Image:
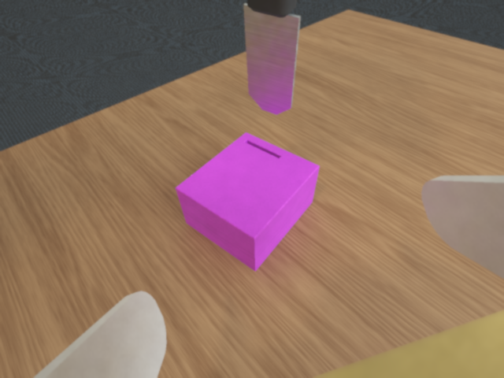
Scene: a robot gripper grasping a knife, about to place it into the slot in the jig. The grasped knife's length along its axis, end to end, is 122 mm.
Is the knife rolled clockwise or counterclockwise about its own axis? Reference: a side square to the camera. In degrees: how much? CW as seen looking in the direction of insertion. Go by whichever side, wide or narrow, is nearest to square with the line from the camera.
27.8° clockwise

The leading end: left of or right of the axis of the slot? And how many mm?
3.8 mm right

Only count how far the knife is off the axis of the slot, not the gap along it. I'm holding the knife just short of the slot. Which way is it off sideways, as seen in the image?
Right.

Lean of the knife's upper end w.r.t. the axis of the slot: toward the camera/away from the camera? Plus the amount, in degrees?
8.4° toward

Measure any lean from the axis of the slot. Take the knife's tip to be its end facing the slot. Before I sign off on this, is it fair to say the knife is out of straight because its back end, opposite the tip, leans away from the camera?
No

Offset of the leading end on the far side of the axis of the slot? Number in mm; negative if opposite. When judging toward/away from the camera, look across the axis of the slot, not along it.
-1.4

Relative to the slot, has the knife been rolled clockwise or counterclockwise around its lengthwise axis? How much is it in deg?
7.1° counterclockwise
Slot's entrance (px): x=262, y=148
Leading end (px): x=269, y=111
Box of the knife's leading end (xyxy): [262, 108, 277, 114]
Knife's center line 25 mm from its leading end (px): x=270, y=71
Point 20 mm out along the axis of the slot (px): x=262, y=121
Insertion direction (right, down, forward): [0.02, 0.68, 0.74]

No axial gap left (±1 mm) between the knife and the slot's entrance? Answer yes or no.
No
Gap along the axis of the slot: 27.5 mm
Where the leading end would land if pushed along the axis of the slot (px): x=268, y=150
